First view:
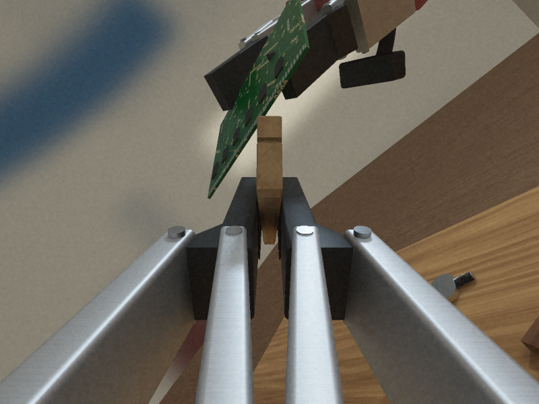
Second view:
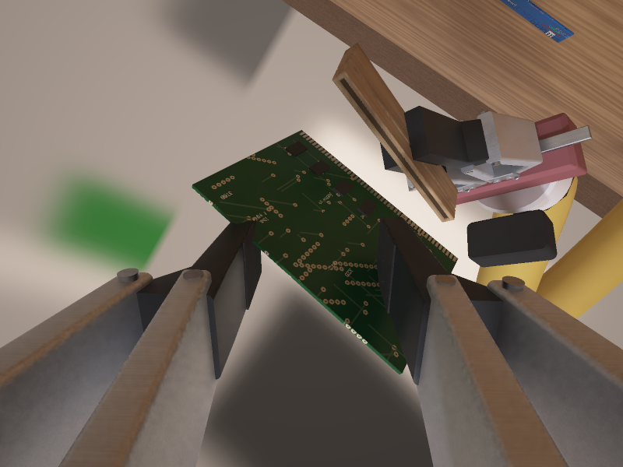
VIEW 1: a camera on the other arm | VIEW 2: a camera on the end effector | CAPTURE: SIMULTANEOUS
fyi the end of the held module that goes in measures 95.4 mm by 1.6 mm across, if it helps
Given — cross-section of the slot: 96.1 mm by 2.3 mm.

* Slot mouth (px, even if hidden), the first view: (269, 176)
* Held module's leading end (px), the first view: (247, 139)
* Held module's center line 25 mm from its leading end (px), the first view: (249, 109)
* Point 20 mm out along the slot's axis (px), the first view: (269, 135)
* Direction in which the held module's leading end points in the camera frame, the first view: [0.00, 0.76, -0.65]
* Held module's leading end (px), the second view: (376, 192)
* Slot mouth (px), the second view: (401, 159)
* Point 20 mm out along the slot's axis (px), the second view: (393, 190)
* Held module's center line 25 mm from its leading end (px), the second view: (351, 216)
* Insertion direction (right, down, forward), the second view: [0.30, -0.80, 0.52]
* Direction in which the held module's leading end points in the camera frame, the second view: [0.54, -0.48, 0.69]
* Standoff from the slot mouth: 0.0177 m
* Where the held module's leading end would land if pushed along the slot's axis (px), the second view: (383, 166)
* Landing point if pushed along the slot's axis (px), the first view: (246, 176)

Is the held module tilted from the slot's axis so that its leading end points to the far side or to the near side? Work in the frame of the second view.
Far side

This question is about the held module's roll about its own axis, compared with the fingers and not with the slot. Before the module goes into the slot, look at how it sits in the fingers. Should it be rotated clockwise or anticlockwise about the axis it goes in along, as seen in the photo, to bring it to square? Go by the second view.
It should be rotated anticlockwise.

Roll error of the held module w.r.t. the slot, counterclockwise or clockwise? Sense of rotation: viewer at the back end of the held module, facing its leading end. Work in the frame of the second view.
Counterclockwise

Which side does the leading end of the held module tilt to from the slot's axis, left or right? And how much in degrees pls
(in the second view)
16 degrees right

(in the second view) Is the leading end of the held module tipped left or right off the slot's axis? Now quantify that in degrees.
16 degrees right

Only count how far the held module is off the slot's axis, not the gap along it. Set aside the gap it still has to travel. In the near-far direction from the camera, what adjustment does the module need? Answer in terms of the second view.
Move it nearer the camera.

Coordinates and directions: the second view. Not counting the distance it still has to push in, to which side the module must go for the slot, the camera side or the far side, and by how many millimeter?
To the camera side, 6.8 mm.

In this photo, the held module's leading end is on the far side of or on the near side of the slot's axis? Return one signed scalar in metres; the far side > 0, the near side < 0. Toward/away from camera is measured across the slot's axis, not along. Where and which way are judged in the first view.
0.0004

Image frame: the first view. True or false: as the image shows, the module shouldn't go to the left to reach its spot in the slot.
True

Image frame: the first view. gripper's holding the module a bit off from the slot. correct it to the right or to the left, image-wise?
to the right

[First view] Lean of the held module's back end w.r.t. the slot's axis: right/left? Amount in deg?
1 degree right

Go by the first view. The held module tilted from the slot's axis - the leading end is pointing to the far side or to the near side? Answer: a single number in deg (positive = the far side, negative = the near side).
-25

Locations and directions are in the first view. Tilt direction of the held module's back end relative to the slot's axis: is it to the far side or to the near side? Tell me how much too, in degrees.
25 degrees to the far side
